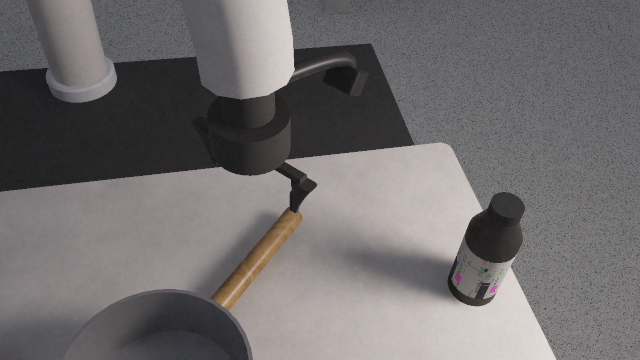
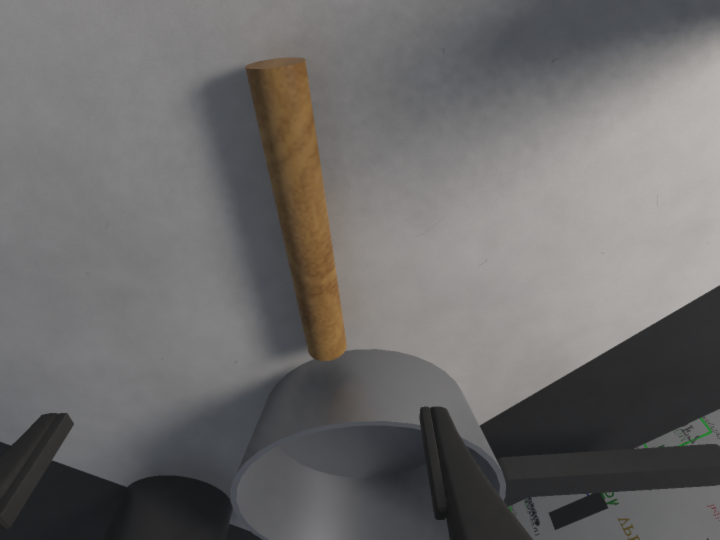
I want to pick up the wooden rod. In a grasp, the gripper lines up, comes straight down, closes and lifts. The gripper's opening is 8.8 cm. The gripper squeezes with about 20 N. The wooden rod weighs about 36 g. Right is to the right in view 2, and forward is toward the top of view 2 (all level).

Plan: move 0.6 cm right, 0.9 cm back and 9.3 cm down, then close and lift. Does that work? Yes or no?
No

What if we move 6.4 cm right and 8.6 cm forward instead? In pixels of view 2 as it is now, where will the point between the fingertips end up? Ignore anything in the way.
[612, 24]

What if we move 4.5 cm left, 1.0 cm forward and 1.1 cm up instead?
[19, 431]

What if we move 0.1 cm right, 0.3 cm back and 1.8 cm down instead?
[264, 368]

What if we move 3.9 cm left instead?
[90, 416]

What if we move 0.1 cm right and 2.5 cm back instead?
[264, 468]

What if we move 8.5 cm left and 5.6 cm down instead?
[41, 285]

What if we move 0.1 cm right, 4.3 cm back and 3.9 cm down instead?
[285, 399]

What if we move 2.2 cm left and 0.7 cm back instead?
[165, 432]
